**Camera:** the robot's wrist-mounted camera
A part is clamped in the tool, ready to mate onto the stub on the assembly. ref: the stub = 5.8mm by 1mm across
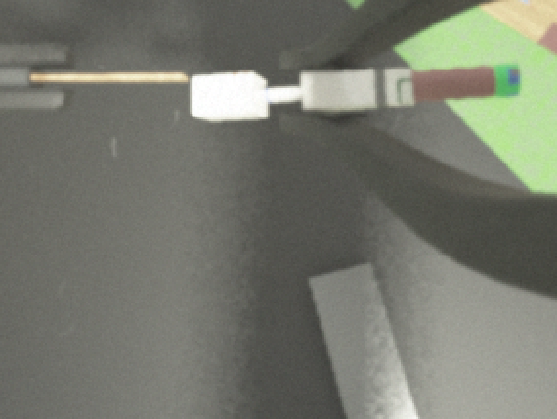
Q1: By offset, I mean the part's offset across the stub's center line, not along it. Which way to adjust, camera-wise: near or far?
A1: Near.
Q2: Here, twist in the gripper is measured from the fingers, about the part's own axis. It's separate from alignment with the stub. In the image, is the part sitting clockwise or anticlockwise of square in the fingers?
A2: clockwise
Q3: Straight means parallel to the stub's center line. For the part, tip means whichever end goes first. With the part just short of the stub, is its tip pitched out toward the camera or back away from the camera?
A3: Back away from the camera
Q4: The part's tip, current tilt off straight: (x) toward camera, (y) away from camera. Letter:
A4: y
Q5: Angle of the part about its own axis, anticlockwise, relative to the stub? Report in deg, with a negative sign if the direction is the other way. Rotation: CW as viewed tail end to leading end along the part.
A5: -1.2
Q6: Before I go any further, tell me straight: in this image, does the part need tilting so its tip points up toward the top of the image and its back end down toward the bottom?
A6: Yes
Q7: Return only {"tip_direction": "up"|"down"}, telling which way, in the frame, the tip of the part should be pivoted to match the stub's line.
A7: {"tip_direction": "up"}
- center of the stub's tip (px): (184, 78)
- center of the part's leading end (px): (201, 99)
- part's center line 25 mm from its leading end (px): (301, 93)
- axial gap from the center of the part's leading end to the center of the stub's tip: 3.3 mm
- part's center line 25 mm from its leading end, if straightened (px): (302, 100)
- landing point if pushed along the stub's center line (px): (189, 99)
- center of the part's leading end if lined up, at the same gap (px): (197, 78)
